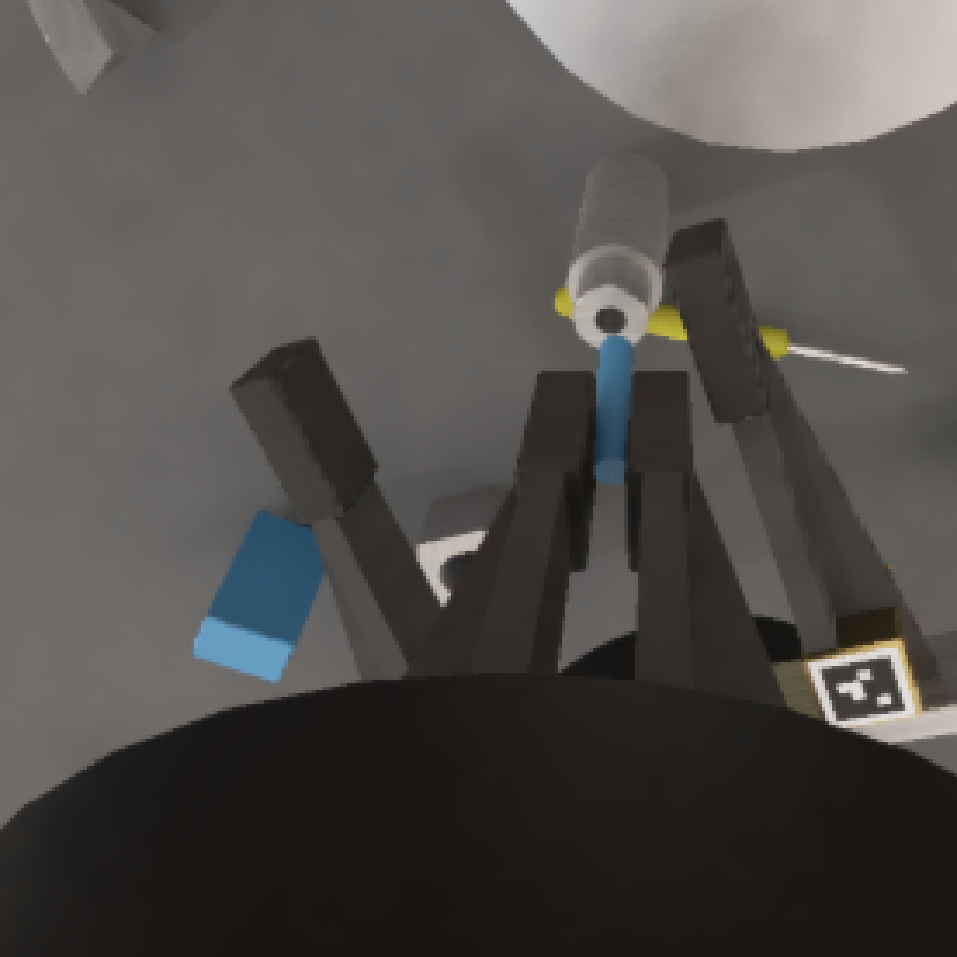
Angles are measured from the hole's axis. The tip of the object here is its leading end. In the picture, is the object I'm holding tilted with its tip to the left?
Yes
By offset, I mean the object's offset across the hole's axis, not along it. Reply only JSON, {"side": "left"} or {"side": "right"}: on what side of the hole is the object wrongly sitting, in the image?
{"side": "right"}
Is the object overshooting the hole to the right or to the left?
right
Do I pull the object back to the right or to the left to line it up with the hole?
left
